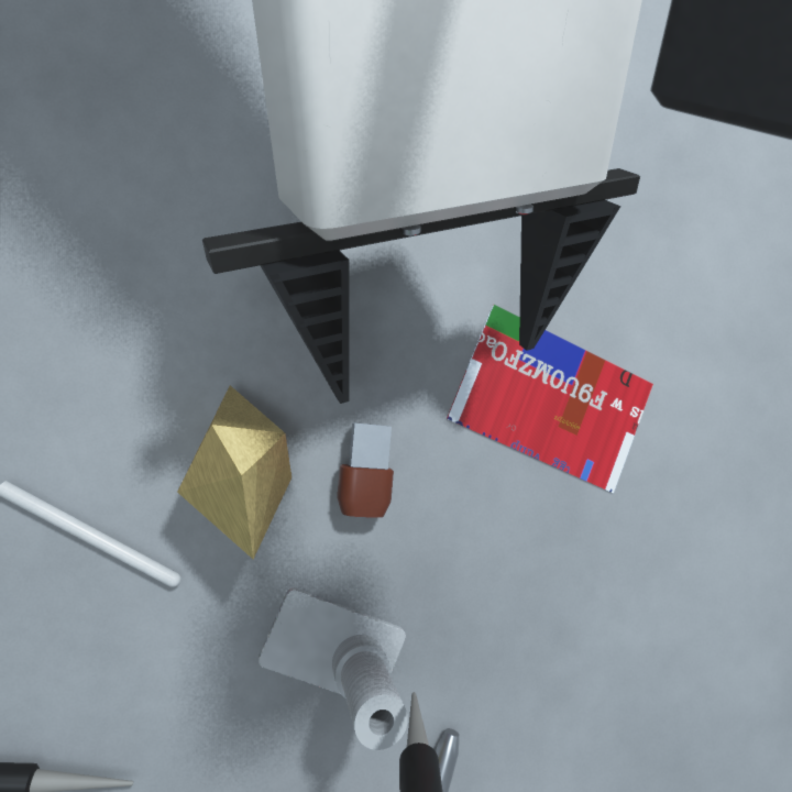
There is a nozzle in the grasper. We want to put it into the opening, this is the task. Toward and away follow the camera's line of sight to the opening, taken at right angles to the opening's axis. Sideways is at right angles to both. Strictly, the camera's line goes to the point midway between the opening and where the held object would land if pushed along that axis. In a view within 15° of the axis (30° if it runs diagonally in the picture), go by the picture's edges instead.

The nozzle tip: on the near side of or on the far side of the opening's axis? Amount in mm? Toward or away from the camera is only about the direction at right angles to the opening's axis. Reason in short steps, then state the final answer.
Leading end at (413, 694), opening at (381, 722)
Gap along the axis ≈ 1.2 mm
Pushed straight in, it lands at (412, 692)
Its miss has a component of 10.2 px to the near side
Scale that way ≈ 2.97 px/mm
Offset = 10.2 / 2.97 = 3.4 mm
So: Near side, 3.4 mm
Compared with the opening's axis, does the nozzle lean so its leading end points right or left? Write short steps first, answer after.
Leading end at (413, 694)
30 mm back along its center line: (418, 753)
If it were straight, that would be at (442, 748)
The difference has a component of 24.2 px left
At about 3.78 px/mm, that's 24.2 / 3.78 = 6.4 mm
Its tail end leans asin(6.4 / 30) = 12° that way, so its leading end points right
So: Right
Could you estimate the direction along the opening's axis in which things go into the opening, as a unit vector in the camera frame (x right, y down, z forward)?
[-0.22, 0.02, 0.98]
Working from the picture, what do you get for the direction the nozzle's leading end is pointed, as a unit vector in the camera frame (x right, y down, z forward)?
[0.00, -0.01, 1.00]
